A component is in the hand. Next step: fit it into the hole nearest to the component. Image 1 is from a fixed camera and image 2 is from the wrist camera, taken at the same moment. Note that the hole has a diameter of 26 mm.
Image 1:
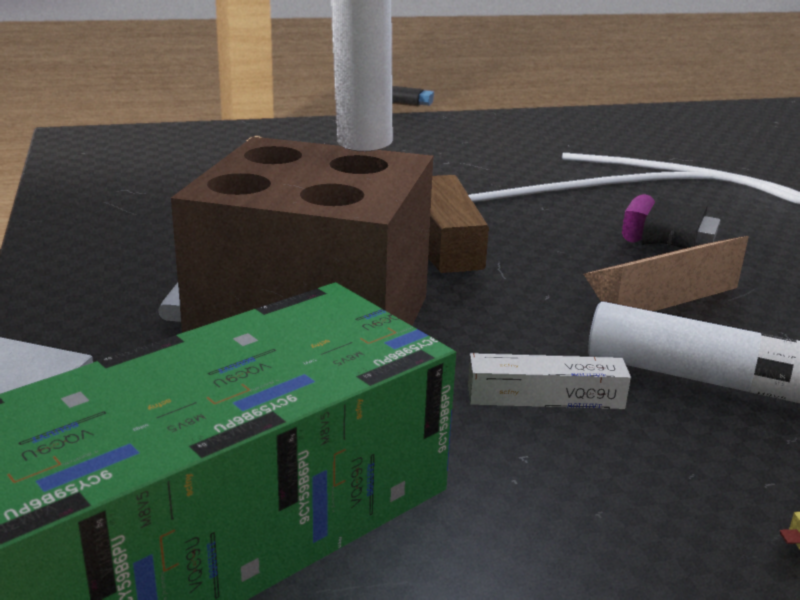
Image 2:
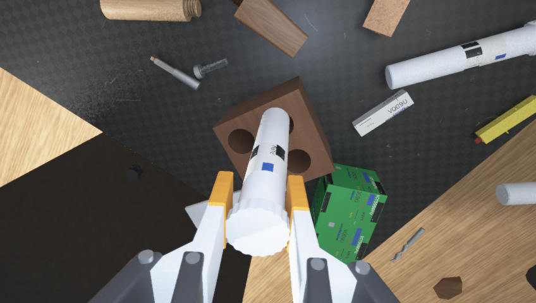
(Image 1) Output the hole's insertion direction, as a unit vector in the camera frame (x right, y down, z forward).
[-0.04, 0.89, 0.45]
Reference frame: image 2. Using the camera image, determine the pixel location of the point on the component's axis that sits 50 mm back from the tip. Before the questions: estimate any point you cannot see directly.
[271, 147]
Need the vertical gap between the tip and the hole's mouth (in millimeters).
8 mm
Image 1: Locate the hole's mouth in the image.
[358, 164]
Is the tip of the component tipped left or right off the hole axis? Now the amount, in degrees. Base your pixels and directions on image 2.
left, 2°
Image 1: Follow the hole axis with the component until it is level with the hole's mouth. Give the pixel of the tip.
[364, 159]
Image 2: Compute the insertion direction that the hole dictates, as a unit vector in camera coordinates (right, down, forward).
[0.10, -0.40, 0.91]
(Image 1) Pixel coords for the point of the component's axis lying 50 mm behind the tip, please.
[362, 29]
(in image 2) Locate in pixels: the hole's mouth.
[279, 125]
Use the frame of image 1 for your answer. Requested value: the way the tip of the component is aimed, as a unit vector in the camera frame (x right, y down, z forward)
[0.00, 0.86, 0.52]
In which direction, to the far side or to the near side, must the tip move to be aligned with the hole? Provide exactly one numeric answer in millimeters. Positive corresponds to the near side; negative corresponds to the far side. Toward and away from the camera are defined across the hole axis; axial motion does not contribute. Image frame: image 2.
-6
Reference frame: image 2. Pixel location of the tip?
[275, 120]
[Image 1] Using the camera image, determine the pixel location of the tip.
[365, 142]
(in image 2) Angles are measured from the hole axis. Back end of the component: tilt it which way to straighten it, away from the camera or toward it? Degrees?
Toward the camera, 5°
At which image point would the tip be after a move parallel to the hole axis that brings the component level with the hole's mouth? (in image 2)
[276, 117]
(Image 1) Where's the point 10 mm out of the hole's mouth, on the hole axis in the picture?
[359, 142]
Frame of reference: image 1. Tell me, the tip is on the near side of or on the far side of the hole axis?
far side
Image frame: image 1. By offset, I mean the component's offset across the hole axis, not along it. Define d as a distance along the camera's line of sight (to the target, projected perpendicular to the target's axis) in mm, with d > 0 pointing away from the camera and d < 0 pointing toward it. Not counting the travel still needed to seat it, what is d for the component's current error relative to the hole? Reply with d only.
7
